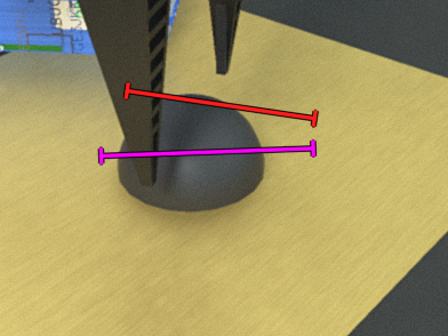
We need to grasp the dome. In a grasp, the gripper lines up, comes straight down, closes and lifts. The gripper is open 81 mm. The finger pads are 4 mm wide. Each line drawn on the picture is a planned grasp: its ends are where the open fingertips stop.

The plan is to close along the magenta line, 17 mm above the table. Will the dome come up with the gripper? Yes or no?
No
